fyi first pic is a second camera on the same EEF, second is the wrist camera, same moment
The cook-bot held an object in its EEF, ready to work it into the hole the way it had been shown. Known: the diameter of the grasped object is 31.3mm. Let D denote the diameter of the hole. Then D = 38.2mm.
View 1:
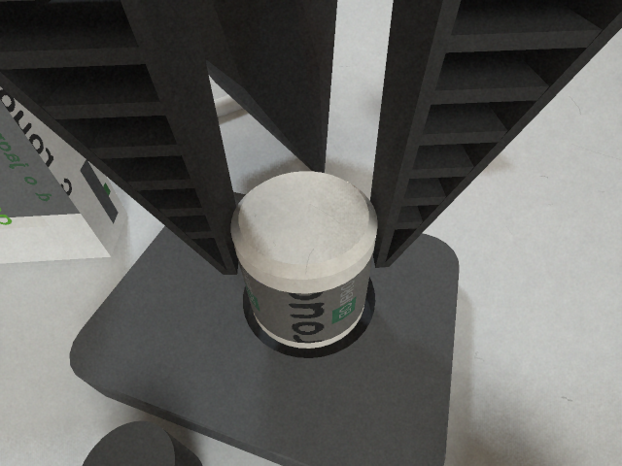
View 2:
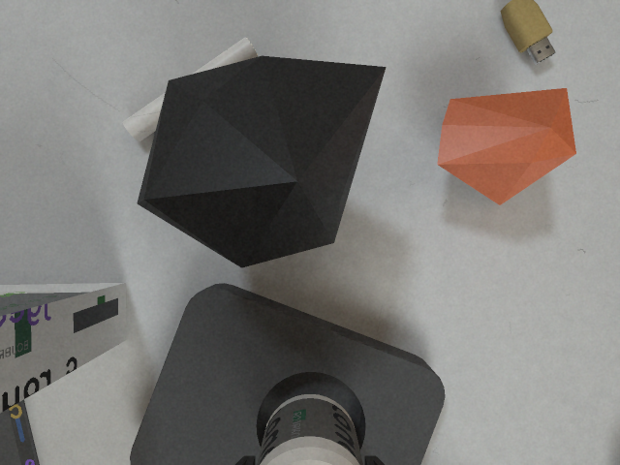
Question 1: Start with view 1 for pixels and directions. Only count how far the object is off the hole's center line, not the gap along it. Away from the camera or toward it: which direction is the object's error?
Toward the camera.
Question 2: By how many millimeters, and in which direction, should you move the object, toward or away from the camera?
2.6 mm away from the camera
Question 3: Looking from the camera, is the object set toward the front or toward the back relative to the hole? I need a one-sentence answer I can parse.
It is set toward the front.
